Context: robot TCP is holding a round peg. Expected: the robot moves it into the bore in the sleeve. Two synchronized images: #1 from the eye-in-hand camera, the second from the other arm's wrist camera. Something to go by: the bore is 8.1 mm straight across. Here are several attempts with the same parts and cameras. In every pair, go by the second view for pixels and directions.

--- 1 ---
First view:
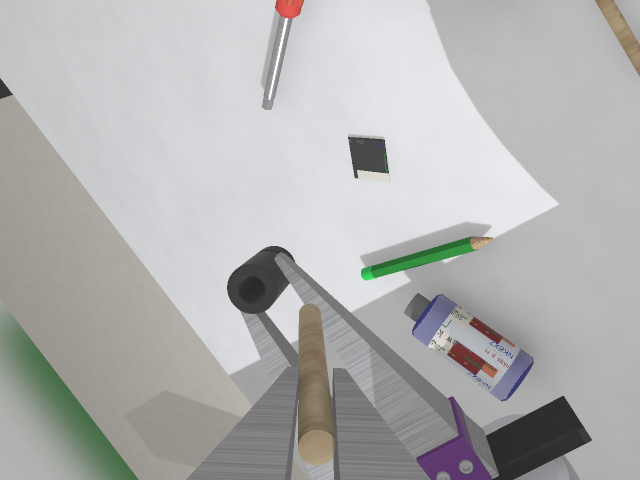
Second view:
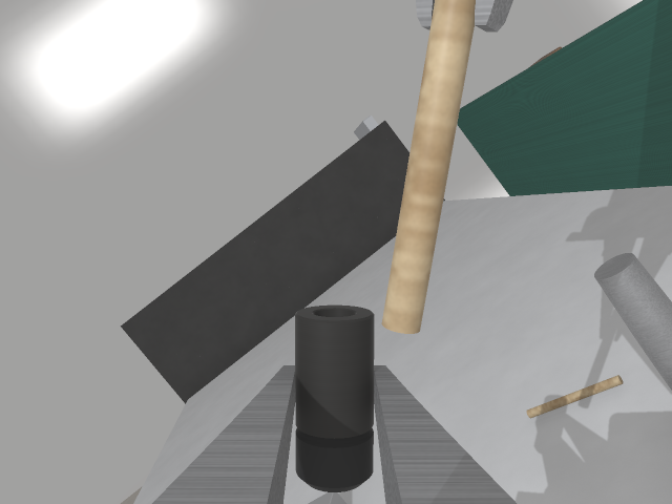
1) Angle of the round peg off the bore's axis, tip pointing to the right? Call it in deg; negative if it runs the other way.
-8

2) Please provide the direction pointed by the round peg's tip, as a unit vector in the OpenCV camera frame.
[-0.14, 0.97, 0.20]

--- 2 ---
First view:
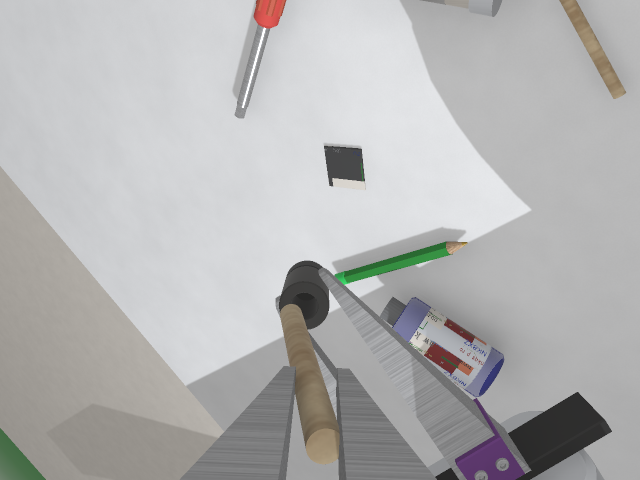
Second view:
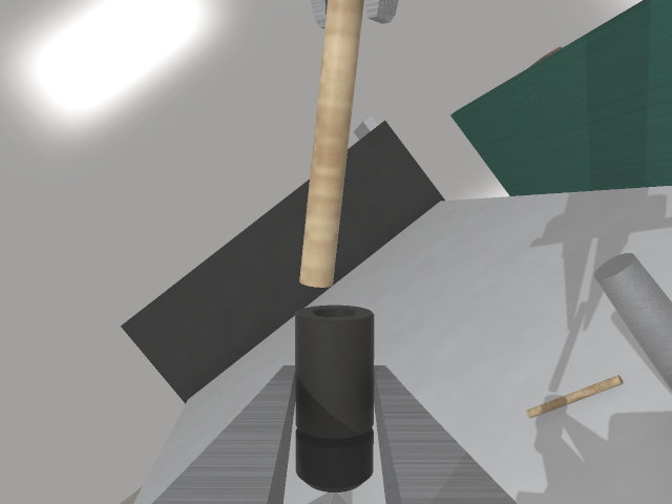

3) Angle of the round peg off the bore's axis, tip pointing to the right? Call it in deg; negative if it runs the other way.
-6

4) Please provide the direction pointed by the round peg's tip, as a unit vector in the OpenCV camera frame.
[-0.11, 0.98, 0.17]
